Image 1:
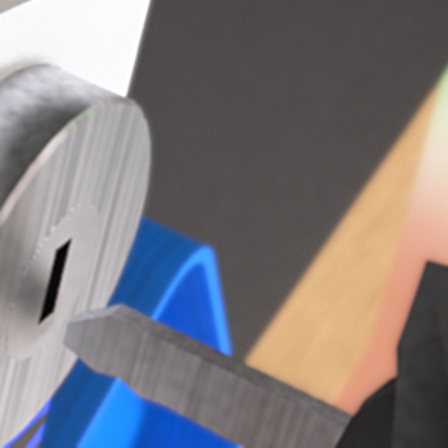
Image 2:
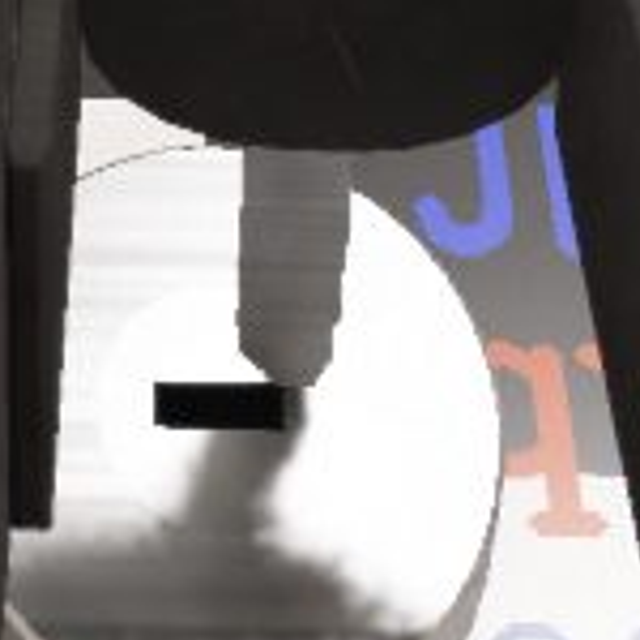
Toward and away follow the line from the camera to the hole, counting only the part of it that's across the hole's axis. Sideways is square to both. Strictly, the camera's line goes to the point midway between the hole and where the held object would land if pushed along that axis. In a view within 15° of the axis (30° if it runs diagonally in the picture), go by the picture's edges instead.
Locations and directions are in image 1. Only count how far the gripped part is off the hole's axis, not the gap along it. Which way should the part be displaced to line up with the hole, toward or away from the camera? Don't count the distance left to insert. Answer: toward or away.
toward
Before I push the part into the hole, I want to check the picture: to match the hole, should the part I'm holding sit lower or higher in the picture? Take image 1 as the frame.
higher
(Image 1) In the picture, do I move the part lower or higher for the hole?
Move it higher in the picture.
